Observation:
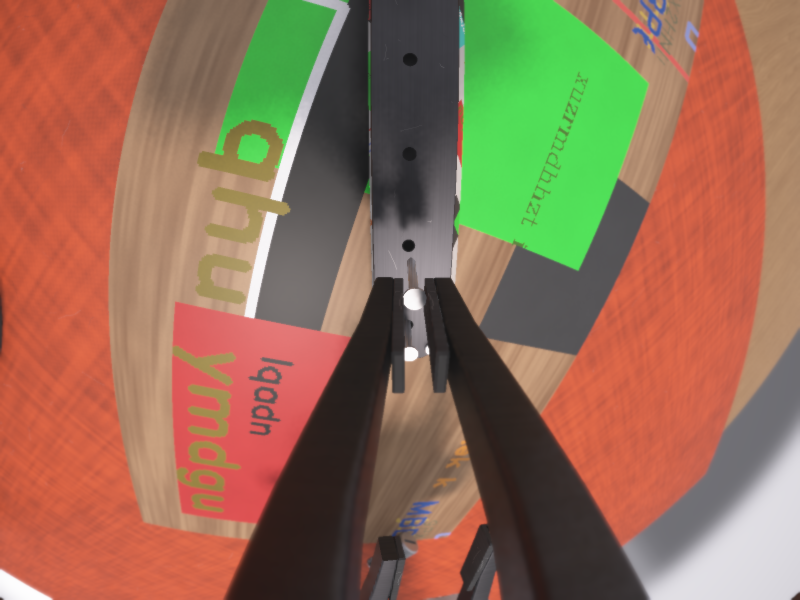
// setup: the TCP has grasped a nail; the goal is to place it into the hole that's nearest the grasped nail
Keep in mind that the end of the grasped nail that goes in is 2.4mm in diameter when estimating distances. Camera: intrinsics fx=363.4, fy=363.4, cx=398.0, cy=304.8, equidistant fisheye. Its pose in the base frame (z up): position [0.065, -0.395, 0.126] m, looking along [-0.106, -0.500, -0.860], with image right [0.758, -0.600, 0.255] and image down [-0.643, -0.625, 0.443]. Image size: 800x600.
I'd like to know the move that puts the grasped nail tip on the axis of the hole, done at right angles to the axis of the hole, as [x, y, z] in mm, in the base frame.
[0.0, 0.2, 0.0]

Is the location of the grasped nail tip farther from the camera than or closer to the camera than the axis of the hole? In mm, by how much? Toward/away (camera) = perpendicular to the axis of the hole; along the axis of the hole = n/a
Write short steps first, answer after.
Tip at [410, 257], hole at [408, 245]
Gap along the axis ≈ 11.1 mm
Pushed straight in, it lands at [409, 246]
Its miss has a component of 0.6 px farther from the camera
Scale that way ≈ 2.92 px/mm
Offset = 0.6 / 2.92 = 0.2 mm
Answer: 0.2 mm farther

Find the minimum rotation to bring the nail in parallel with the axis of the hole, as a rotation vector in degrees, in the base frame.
[0, 1, 0]

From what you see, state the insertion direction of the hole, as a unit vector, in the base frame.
[0.19, -0.15, -0.97]

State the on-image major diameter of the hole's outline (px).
13

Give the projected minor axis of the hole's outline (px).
13

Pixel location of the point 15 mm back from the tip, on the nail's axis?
[412, 277]

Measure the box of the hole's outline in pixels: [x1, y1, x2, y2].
[401, 239, 415, 251]

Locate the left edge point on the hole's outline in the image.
[401, 246]

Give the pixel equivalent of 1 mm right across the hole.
3.1

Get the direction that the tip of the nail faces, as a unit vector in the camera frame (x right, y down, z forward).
[0.00, -0.46, 0.89]
